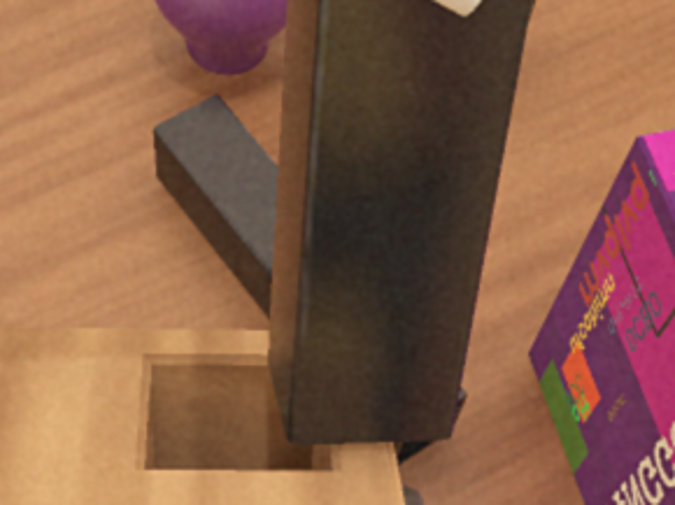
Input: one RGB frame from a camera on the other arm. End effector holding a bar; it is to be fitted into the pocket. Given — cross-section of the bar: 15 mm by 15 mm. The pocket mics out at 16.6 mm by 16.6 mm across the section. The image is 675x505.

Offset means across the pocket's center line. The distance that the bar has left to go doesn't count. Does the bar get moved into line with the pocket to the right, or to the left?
left

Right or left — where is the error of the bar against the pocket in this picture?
Right

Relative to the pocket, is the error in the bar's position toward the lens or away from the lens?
Away from the lens

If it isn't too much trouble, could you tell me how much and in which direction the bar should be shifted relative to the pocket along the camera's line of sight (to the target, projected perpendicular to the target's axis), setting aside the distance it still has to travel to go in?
1.8 mm toward the camera

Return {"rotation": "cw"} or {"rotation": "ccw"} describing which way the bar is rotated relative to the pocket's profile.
{"rotation": "ccw"}

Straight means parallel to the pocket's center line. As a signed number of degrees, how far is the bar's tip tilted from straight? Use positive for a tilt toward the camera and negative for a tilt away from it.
+3°
